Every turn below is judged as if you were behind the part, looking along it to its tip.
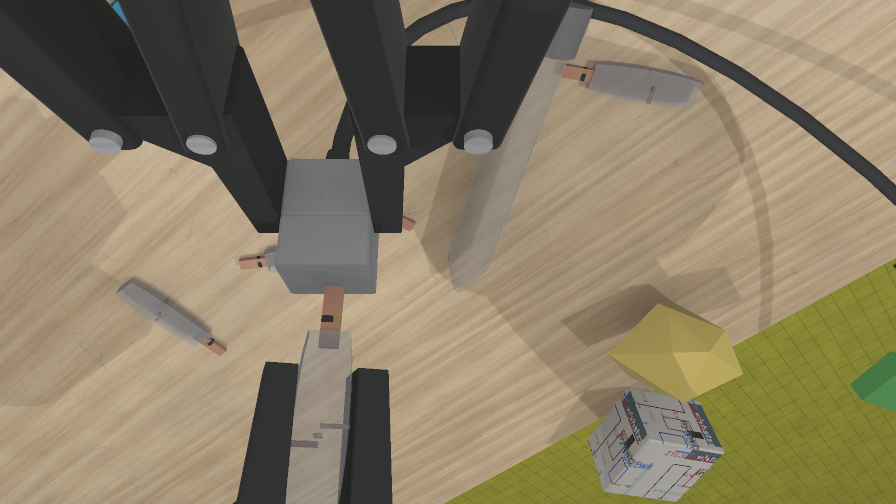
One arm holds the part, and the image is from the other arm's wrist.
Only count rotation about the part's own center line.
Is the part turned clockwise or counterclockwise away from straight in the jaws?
Counterclockwise
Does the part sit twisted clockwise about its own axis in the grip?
No
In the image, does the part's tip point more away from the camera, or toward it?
Away
